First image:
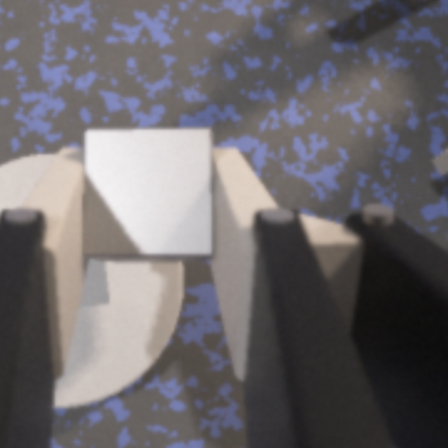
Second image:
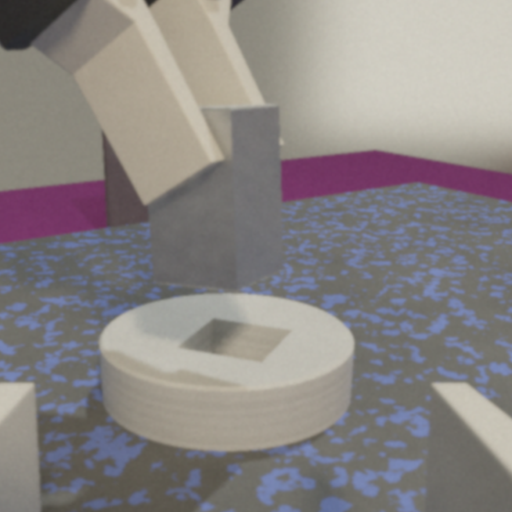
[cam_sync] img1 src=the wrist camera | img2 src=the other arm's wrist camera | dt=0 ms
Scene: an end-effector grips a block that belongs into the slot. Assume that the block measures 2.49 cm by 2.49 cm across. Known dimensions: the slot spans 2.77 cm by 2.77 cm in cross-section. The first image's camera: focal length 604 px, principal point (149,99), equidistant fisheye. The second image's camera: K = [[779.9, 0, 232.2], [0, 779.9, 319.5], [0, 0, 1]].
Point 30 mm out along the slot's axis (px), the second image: (236,245)
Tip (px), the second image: (219,277)
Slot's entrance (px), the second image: (236,338)
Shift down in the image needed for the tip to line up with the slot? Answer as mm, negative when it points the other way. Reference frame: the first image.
10.5
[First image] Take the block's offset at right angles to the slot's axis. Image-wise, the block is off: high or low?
High
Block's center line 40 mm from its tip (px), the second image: (212,120)
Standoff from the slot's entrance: 29.3 mm
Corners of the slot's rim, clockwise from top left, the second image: (176,347), (213,318), (292,330), (261,362)
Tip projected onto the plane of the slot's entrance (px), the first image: (151,230)
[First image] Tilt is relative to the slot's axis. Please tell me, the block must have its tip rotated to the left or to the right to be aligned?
To the left.
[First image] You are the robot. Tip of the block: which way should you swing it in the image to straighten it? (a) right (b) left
b
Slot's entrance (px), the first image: (59,263)
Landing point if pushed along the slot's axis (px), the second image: (219,378)
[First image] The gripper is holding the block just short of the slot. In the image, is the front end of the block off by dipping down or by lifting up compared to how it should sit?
up
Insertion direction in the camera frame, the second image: [0.00, 0.94, 0.35]
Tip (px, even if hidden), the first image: (153,214)
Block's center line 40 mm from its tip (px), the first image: (148,193)
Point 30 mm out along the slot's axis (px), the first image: (44,252)
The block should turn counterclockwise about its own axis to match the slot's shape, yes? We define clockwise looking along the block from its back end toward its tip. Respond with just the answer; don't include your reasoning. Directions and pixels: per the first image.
Yes
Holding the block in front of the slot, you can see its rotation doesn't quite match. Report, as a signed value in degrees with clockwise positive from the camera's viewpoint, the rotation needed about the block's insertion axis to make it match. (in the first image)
-7 degrees
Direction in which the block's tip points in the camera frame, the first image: [0.03, 0.29, 0.96]
